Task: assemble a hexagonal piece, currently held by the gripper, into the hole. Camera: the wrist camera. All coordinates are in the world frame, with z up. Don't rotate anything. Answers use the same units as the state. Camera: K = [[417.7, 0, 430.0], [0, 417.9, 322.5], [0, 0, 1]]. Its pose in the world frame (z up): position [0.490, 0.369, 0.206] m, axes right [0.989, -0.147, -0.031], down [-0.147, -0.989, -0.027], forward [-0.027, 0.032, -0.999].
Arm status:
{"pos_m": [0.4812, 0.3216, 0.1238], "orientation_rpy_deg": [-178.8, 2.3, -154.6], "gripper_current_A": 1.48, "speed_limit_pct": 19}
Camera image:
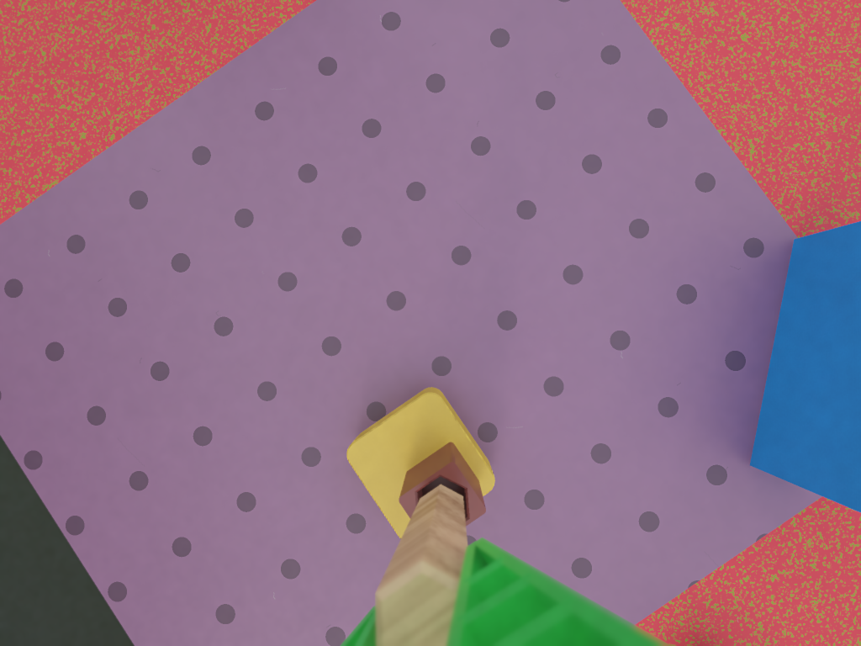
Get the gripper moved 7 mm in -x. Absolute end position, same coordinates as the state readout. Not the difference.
[0.4742, 0.3216, 0.1238]
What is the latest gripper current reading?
1.48 A
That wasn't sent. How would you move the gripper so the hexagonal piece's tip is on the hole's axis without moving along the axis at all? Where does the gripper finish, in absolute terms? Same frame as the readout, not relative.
[0.4811, 0.3216, 0.1238]
